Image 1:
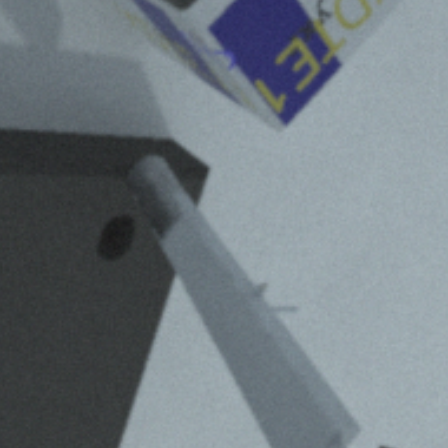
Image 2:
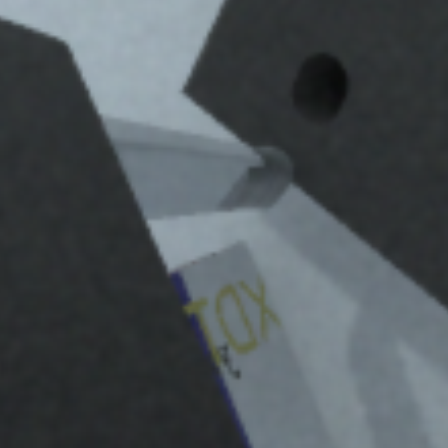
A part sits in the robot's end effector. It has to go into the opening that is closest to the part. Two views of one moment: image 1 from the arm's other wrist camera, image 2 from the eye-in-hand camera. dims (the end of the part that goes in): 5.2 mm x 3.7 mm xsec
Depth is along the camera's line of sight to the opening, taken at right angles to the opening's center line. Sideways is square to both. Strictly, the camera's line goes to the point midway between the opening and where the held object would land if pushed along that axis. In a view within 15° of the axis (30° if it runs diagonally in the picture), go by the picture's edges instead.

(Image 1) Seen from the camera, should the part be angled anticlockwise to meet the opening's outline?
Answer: Yes
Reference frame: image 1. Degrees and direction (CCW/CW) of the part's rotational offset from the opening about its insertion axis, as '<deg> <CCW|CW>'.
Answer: 6 CW
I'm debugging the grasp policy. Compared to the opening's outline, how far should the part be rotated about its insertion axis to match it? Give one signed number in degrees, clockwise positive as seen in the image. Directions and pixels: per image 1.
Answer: -6°
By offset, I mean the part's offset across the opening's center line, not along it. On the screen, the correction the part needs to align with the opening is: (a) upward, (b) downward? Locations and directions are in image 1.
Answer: (b) downward
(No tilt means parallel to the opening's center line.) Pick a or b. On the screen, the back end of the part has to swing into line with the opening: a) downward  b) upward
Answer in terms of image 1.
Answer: b
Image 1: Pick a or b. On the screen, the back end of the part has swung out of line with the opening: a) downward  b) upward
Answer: a
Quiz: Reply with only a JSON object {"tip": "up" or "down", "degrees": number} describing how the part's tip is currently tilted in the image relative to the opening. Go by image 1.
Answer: {"tip": "up", "degrees": 14}
